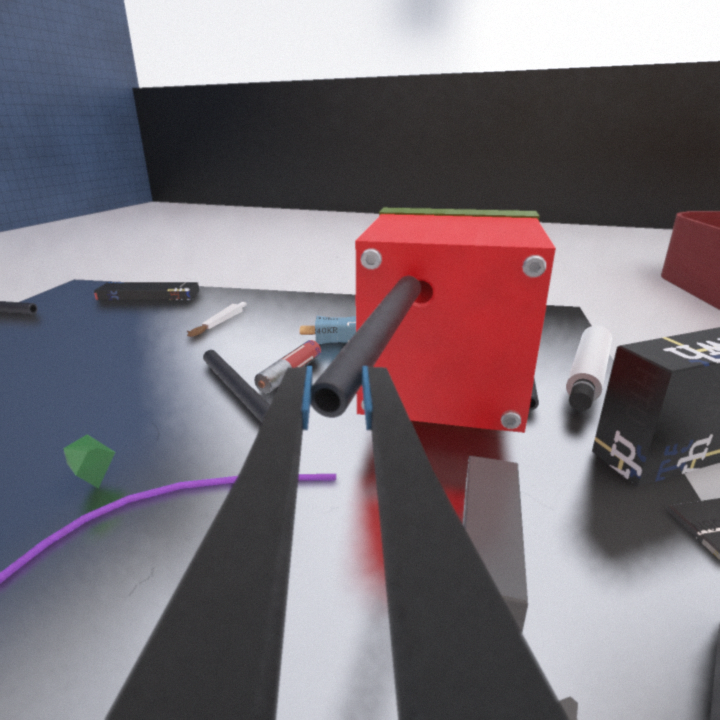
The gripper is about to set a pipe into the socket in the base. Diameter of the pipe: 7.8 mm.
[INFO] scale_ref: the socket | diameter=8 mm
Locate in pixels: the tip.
x=408, y=287
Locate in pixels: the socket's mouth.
x=420, y=293
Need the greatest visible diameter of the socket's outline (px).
25
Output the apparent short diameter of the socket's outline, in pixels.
23
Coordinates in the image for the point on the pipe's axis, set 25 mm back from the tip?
x=389, y=314
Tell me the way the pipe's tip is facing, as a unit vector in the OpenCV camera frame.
[0.31, -0.40, 0.86]
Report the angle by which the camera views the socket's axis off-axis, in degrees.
19
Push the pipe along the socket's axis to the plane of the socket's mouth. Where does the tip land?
x=411, y=281
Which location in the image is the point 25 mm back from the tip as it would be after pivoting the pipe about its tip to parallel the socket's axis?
x=397, y=315
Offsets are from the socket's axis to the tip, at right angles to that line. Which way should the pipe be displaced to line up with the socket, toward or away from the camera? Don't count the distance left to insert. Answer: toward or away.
away
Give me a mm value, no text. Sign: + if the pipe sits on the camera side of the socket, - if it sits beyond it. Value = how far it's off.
2.7
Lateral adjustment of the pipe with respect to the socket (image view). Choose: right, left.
Right
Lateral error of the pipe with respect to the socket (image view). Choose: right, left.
Left
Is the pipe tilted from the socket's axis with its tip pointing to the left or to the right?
Right
